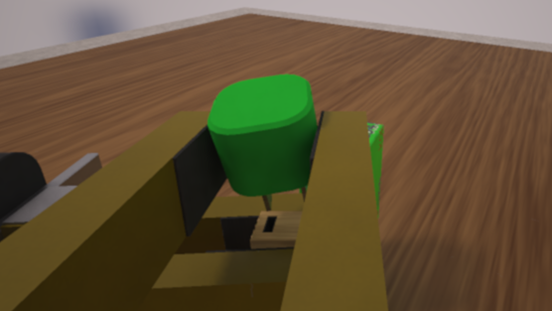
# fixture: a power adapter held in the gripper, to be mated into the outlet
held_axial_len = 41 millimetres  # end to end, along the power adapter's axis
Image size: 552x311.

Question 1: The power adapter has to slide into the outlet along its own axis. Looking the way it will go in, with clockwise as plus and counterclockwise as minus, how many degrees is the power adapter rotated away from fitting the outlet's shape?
-8°
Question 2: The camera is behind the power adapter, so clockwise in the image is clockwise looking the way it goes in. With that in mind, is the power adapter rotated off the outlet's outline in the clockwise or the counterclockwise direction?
It's rotated off in the counterclockwise direction.
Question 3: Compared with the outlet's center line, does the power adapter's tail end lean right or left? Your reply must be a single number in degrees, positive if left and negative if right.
8
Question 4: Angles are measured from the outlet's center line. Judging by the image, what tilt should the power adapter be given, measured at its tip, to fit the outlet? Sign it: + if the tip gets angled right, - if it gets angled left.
-8°
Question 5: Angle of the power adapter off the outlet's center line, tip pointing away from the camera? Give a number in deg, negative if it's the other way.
11
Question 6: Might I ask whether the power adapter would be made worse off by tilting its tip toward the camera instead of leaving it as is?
No
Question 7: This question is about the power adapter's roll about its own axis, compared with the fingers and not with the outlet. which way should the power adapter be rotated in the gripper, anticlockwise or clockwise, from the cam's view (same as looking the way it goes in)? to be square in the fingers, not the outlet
clockwise
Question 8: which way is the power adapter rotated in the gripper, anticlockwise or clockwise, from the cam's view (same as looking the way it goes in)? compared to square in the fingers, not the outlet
anticlockwise
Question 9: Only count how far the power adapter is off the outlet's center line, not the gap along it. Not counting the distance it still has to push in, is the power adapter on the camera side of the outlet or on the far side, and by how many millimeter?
On the far side, 3.6 mm.
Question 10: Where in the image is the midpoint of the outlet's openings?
(288, 224)
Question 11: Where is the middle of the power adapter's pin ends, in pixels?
(288, 201)
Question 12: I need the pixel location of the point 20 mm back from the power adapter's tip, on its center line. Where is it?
(276, 156)
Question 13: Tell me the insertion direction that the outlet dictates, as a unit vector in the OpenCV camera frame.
[0.01, 0.94, 0.34]
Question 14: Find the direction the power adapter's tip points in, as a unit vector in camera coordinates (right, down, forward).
[0.11, 0.85, 0.52]
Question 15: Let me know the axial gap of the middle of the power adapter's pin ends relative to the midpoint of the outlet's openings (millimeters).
6.5
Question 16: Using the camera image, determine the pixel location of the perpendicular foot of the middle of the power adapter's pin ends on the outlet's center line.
(287, 208)
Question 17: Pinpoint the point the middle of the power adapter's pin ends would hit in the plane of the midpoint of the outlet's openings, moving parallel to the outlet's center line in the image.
(289, 217)
